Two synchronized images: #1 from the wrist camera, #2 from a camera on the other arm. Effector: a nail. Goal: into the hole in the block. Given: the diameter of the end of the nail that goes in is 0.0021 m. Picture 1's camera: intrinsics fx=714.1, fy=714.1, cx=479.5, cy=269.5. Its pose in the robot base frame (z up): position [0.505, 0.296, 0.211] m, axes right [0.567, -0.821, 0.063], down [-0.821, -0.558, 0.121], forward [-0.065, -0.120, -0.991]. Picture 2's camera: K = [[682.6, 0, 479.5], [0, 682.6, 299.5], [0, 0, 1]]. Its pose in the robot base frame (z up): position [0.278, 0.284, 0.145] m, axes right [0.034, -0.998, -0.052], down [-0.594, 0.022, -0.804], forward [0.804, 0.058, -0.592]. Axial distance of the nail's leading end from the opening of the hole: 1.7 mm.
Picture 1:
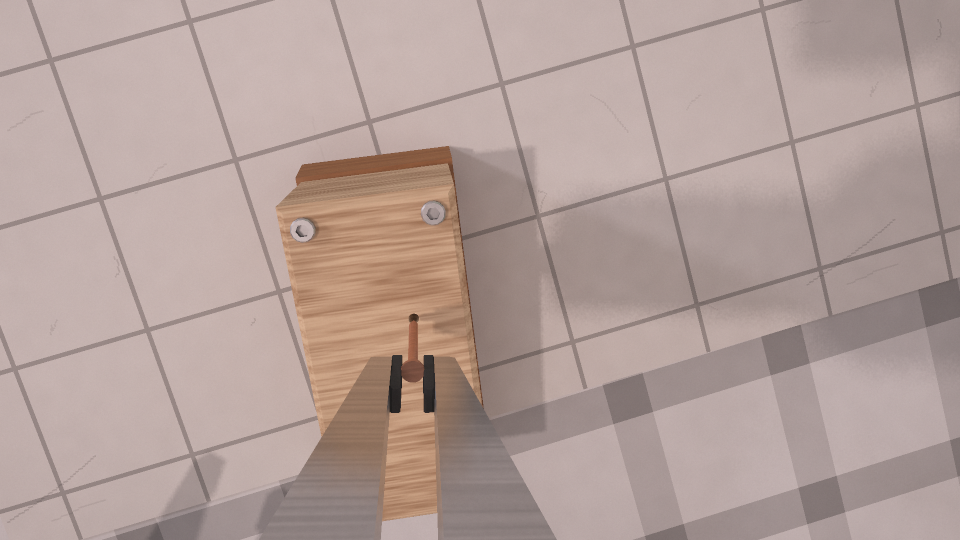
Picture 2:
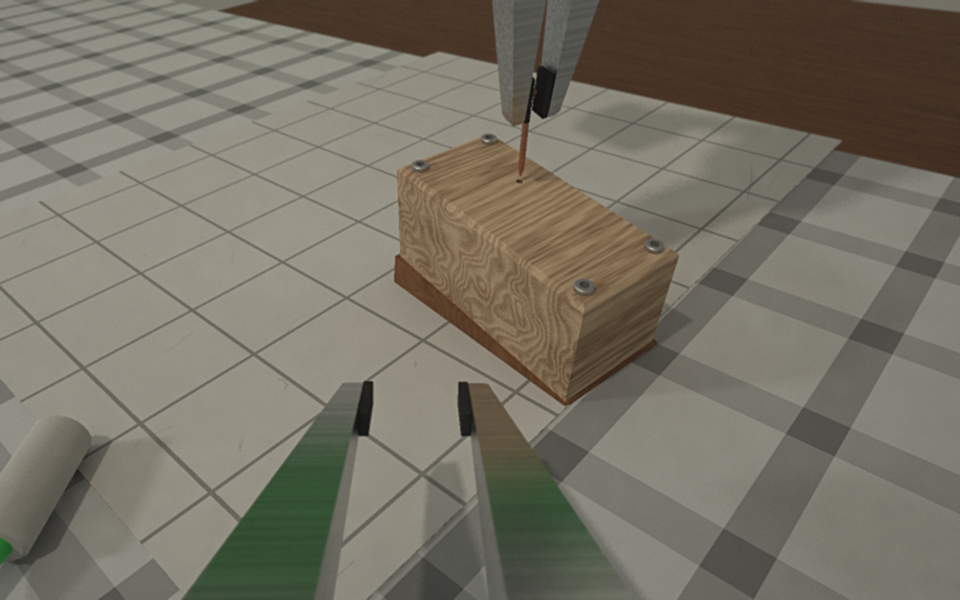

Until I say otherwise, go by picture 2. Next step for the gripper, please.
It's lined up and straight, so slide it straight in.

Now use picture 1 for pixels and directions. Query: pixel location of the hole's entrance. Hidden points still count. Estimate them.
[414, 318]

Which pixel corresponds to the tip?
[413, 320]

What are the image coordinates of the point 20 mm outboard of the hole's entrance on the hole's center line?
[413, 351]

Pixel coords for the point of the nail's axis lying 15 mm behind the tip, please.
[413, 345]

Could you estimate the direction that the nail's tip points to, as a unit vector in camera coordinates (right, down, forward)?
[-0.08, -0.27, 0.96]

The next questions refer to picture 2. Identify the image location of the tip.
[520, 176]

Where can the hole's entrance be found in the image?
[520, 180]

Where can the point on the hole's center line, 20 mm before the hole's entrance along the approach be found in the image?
[525, 124]

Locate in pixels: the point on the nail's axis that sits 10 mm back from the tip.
[523, 148]

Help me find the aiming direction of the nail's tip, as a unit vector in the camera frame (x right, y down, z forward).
[-0.05, 0.73, 0.68]

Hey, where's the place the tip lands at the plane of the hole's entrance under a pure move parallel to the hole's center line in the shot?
[519, 180]

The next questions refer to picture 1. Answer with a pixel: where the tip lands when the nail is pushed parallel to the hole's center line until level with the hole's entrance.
[413, 318]
